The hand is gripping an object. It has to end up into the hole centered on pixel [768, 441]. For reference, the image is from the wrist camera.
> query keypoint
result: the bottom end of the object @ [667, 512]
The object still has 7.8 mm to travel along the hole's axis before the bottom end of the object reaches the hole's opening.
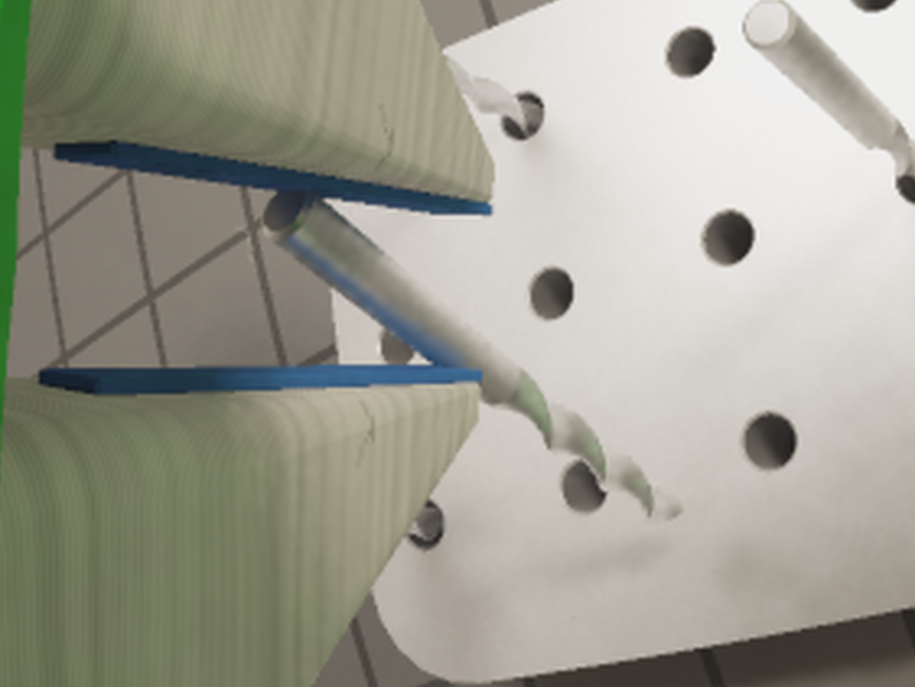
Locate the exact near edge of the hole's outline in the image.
[794, 442]
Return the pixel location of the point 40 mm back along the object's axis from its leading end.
[385, 291]
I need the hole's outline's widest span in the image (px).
56 px
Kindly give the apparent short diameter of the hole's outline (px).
52 px
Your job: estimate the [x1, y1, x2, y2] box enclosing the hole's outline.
[742, 414, 794, 469]
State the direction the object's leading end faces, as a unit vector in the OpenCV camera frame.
[0.35, 0.43, 0.83]
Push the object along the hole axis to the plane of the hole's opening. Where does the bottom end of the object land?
[705, 512]
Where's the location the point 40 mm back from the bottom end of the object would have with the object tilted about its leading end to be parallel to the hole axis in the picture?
[345, 511]
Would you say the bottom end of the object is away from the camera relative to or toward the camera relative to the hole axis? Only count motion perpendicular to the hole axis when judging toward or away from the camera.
Away
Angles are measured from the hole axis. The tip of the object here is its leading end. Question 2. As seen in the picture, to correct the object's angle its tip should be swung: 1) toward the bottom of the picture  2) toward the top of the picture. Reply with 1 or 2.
2
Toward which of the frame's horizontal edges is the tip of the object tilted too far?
Toward the bottom edge
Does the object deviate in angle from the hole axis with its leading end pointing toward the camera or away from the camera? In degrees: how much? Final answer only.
0°
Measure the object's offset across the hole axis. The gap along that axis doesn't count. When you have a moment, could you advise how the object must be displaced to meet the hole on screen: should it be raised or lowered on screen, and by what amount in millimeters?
Raised, 6.4 mm
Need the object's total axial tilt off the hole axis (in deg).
18°
